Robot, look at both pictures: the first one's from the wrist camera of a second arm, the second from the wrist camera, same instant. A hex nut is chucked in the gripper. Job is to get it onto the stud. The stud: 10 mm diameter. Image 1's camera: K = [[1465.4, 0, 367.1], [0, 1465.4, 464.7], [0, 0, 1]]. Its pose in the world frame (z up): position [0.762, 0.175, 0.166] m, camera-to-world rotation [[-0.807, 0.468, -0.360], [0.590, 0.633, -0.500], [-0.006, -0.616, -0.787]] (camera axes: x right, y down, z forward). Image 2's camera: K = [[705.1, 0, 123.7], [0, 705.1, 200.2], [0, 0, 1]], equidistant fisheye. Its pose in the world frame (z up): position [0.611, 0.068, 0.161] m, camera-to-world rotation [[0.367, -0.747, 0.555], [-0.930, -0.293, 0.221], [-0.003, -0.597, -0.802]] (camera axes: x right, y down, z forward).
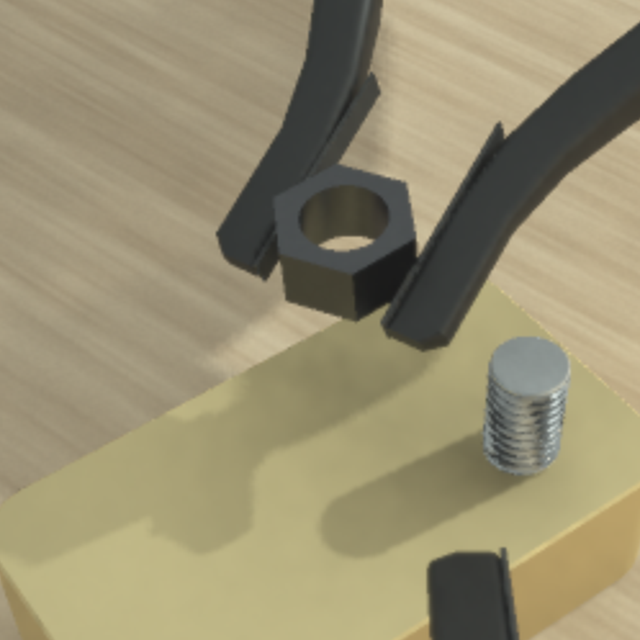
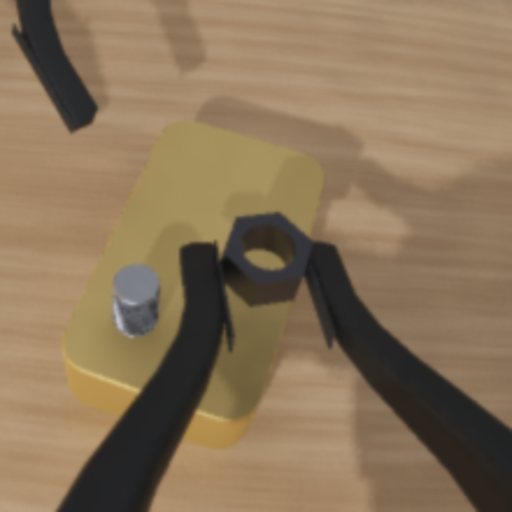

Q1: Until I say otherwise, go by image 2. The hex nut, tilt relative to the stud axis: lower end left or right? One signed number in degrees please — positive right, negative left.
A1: -1
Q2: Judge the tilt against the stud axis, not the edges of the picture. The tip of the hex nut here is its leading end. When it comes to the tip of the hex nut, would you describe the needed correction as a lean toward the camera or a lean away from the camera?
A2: Away
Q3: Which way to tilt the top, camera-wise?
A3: Toward the camera.
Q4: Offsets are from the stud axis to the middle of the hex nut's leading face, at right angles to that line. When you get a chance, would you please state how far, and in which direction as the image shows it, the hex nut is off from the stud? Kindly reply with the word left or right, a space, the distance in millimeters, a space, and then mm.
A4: right 24 mm
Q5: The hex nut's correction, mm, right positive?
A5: -24 mm
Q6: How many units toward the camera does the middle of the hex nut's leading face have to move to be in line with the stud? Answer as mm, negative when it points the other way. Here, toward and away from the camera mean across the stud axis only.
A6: 6
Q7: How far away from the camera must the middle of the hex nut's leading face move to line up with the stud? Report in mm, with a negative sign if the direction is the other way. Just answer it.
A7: -6
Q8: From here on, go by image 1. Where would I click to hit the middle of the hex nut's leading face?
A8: (348, 267)
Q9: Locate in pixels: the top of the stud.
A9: (530, 364)
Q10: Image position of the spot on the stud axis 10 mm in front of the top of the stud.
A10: (537, 304)
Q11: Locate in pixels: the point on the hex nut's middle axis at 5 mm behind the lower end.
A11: (345, 238)
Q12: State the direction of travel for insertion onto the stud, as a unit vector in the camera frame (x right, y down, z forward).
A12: [0.01, 0.62, 0.79]
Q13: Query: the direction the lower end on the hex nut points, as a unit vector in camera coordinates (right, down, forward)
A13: [0.05, 0.59, 0.81]
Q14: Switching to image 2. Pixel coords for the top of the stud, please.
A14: (136, 283)
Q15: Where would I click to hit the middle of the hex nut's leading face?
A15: (261, 271)
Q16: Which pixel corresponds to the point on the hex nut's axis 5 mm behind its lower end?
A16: (265, 257)
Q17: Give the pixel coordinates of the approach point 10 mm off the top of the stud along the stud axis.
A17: (137, 257)
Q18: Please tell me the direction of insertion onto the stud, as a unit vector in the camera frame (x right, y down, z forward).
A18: [0.00, 0.60, 0.80]
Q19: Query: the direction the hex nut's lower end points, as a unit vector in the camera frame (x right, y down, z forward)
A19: [-0.02, 0.64, 0.77]
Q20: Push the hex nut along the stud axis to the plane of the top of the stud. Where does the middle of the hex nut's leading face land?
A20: (258, 279)
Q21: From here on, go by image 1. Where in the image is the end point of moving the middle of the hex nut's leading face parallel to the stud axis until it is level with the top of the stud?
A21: (349, 287)
